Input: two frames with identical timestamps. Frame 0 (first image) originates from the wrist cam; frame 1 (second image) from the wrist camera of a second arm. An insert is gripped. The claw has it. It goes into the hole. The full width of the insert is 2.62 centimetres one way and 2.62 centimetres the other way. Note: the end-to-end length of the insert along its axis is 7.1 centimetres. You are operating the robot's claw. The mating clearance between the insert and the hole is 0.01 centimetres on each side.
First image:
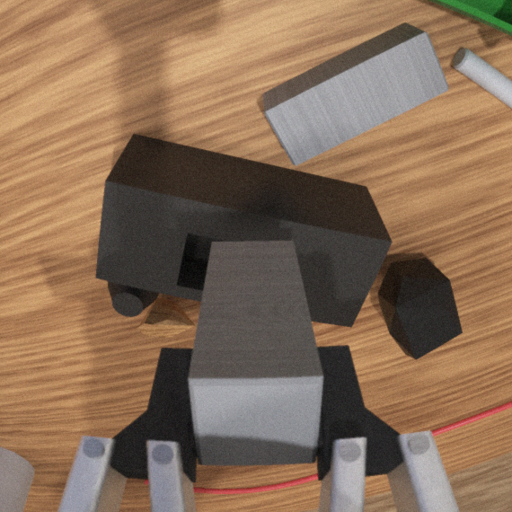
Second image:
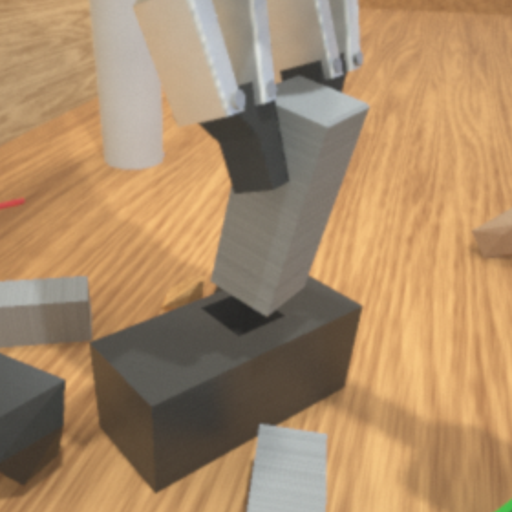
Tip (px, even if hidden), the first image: (253, 276)
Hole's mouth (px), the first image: (214, 267)
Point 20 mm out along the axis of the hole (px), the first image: (211, 299)
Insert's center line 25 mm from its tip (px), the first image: (253, 315)
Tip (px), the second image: (257, 286)
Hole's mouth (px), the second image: (242, 311)
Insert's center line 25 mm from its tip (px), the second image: (273, 230)
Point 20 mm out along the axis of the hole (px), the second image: (245, 272)
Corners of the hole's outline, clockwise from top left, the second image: (200, 308), (245, 289), (285, 315), (238, 336)
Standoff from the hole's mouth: 26.3 mm
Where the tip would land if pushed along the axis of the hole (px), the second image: (252, 341)
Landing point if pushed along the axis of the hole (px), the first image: (252, 233)

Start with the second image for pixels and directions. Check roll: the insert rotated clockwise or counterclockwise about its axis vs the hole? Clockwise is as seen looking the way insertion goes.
Counterclockwise

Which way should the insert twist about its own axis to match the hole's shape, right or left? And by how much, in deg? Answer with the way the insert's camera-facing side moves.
15° left

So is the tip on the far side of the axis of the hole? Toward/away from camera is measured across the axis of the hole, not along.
No

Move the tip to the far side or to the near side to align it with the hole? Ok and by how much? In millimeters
21.3 mm to the far side

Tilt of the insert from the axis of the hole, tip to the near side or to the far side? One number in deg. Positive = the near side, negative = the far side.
-6

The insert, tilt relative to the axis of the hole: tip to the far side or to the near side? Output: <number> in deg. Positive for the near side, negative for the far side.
-6

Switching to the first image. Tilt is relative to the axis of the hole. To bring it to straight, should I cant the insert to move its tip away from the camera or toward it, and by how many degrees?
Tip toward the camera, 11°

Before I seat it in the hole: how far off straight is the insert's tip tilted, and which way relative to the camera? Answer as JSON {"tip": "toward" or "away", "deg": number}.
{"tip": "away", "deg": 11}
